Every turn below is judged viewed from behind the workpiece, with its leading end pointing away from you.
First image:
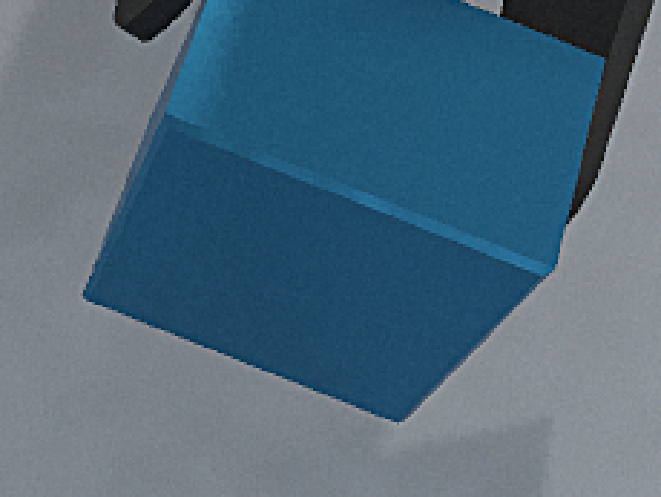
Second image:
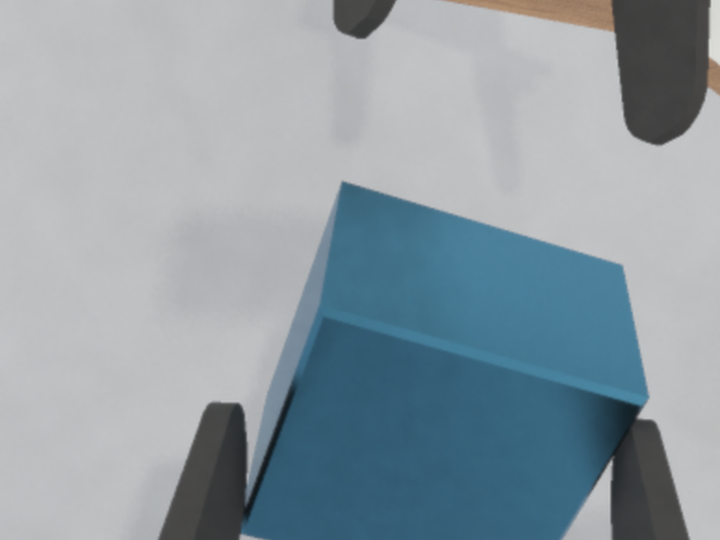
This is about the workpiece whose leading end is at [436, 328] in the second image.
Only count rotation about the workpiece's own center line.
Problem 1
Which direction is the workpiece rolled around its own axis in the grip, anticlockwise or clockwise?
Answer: Clockwise
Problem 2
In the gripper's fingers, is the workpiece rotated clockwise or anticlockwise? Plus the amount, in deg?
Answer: 17.3 deg clockwise
